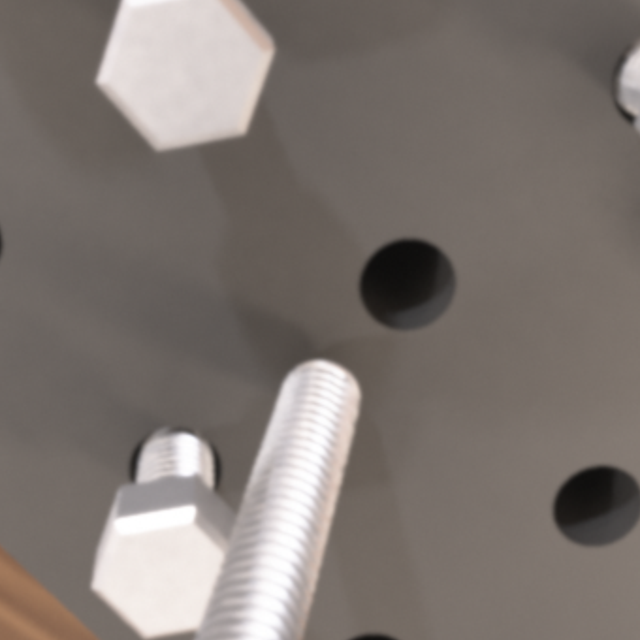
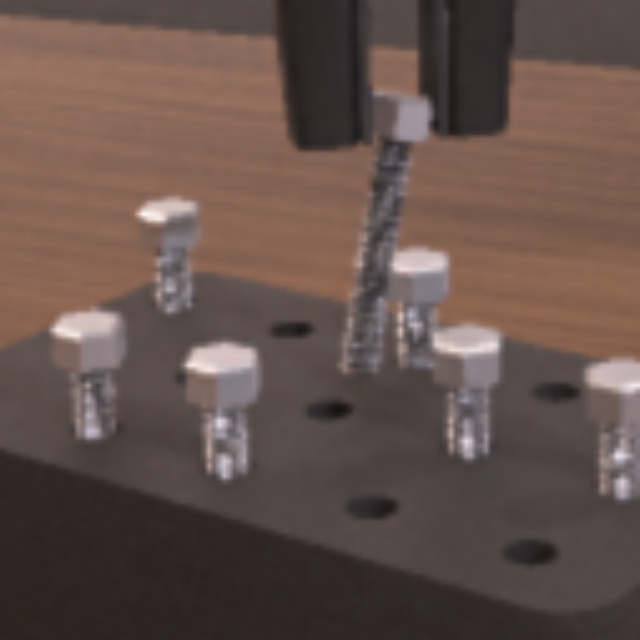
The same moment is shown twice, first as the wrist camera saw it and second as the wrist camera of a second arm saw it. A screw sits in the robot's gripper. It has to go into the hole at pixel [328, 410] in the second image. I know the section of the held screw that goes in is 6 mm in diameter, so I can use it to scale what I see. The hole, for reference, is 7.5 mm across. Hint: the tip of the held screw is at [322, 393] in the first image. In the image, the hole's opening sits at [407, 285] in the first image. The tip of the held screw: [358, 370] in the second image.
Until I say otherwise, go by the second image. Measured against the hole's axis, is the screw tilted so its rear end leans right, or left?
right
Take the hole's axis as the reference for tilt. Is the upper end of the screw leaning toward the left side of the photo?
No
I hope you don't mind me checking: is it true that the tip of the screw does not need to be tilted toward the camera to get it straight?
Yes
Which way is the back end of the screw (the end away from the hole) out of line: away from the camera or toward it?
Away from the camera
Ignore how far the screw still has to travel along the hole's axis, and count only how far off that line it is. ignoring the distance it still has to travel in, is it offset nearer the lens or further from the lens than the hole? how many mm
further from the lens, 9 mm
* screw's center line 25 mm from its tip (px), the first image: [261, 595]
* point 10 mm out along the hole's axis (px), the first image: [427, 329]
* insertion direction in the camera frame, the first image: [-0.02, -0.33, 0.94]
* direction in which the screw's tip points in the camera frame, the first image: [0.20, -0.43, 0.88]
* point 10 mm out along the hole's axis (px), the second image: [325, 347]
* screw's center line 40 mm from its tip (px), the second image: [399, 111]
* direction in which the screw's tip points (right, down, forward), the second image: [-0.15, 0.97, 0.16]
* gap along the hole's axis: 3 mm
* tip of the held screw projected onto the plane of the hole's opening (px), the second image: [358, 386]
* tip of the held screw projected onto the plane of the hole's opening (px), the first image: [319, 380]
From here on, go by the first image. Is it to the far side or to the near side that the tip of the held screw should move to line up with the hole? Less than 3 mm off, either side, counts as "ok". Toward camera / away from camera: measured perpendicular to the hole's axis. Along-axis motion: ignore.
near side
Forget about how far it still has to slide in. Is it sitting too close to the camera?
No
